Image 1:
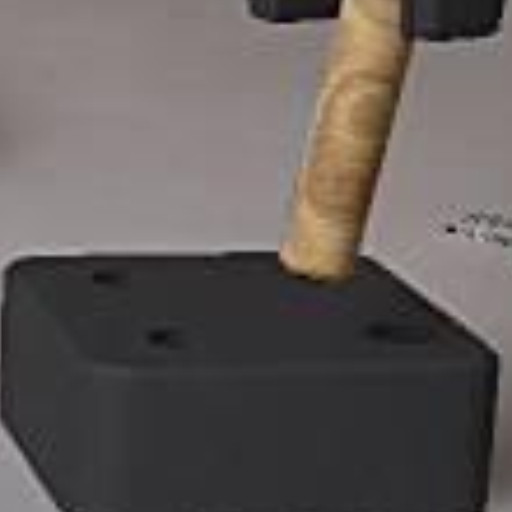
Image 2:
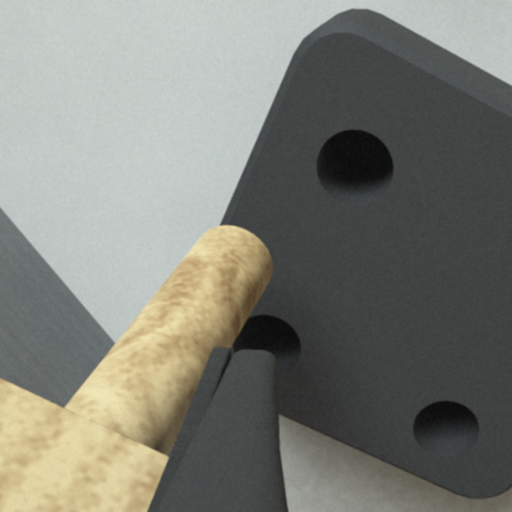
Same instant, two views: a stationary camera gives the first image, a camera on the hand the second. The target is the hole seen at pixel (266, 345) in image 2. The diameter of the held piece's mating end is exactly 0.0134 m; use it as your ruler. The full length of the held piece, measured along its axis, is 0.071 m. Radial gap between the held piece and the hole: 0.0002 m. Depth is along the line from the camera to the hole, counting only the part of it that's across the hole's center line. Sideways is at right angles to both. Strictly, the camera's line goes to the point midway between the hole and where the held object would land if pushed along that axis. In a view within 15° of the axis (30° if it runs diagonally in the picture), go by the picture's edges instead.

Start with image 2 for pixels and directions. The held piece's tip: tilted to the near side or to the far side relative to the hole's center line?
Near side
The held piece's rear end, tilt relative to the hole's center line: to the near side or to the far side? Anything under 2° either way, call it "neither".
Far side
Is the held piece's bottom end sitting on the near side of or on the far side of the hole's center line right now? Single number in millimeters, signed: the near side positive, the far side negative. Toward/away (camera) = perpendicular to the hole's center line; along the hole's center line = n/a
+21.6
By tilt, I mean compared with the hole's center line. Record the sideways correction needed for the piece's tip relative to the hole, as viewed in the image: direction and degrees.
Left, 2°
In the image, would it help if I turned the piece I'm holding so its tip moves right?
No
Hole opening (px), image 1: (403, 333)
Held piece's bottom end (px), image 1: (313, 270)
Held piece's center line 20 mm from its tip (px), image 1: (342, 160)
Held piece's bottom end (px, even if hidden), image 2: (236, 257)
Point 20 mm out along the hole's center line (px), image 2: (244, 397)
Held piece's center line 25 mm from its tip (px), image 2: (178, 341)
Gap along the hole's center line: 15.2 mm
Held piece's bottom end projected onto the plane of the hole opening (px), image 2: (256, 227)
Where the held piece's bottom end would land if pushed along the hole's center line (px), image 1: (307, 355)
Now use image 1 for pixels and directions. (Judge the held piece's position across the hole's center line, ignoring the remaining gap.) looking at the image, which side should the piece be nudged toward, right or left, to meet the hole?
right
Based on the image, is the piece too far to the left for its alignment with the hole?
Yes
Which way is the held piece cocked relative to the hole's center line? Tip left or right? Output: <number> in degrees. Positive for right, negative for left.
-10
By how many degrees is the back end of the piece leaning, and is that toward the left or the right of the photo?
10°, toward the right.
